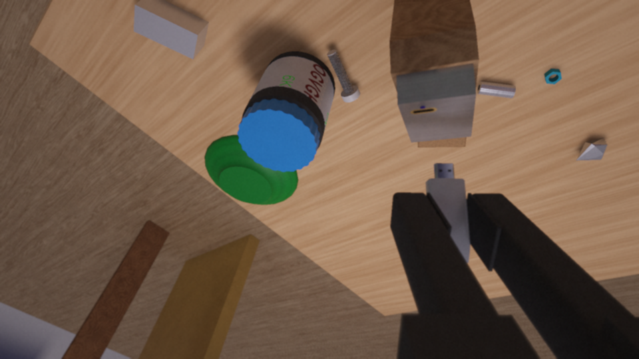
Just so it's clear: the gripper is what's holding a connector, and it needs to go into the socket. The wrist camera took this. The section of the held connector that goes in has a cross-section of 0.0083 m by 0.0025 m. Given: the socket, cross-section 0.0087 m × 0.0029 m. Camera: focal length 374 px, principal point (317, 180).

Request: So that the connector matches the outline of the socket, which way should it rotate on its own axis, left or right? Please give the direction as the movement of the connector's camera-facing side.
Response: Left
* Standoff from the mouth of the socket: 21.7 mm
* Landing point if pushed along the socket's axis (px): (440, 115)
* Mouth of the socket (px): (423, 110)
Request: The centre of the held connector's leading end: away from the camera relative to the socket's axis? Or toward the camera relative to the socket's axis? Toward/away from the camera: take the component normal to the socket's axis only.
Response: Away
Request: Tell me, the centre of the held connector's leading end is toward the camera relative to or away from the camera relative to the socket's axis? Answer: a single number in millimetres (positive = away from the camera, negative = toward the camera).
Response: 6.6
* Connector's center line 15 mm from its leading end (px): (446, 199)
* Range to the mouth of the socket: 16.5 cm
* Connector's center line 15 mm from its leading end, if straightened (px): (446, 199)
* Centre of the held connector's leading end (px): (443, 163)
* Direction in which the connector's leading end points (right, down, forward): [0.01, -0.97, 0.24]
